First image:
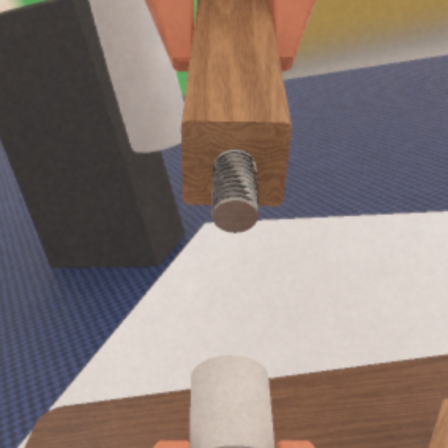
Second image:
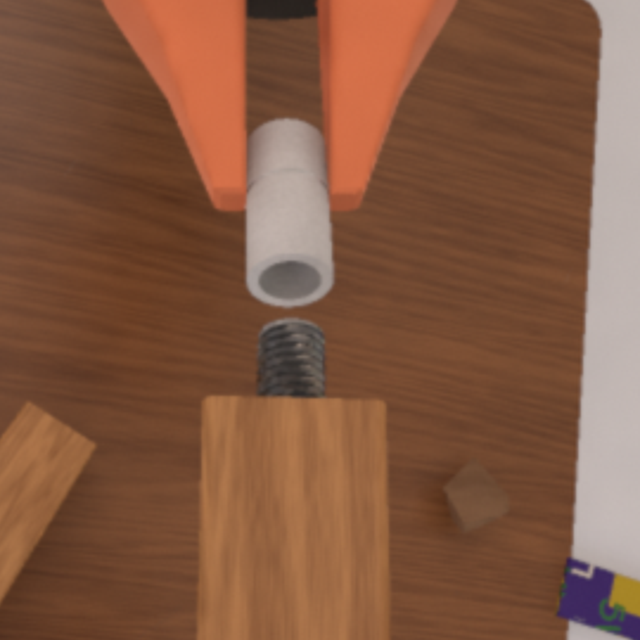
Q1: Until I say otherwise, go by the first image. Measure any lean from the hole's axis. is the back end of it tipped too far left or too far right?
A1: right
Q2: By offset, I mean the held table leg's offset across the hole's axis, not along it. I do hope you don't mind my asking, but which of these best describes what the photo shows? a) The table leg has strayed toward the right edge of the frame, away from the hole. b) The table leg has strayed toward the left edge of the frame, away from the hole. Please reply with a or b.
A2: a
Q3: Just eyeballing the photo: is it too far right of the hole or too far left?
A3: It's too far right.
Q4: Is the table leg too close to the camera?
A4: Yes.
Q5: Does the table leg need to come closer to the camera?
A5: No.
